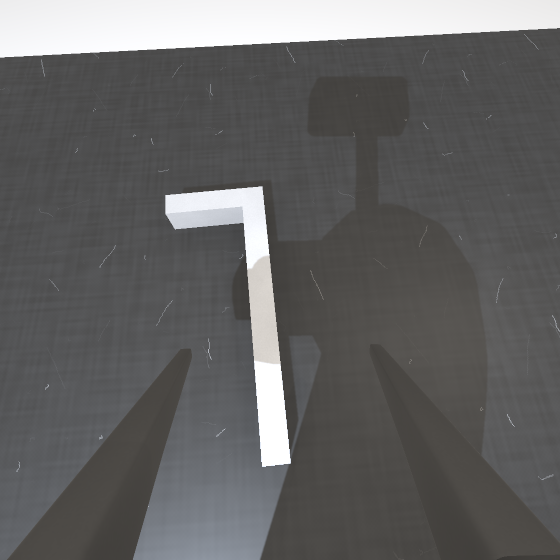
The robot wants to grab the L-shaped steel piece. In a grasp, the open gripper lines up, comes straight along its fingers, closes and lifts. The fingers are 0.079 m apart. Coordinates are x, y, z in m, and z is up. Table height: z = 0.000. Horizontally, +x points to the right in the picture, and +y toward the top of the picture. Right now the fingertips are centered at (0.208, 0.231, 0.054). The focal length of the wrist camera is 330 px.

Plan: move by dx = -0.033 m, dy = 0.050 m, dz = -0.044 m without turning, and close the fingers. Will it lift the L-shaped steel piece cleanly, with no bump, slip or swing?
Yes

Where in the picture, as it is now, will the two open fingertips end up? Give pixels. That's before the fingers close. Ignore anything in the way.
(164, 281) and (291, 278)

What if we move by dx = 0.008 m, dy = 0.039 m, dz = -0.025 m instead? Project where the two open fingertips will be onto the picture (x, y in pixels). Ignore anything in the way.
(223, 288) and (365, 285)

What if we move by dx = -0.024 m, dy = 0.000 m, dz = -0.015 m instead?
(151, 357) and (313, 353)

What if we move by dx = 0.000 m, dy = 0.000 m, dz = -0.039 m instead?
(209, 362) and (352, 359)

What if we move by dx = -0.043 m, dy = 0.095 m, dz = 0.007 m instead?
(124, 167) and (274, 164)
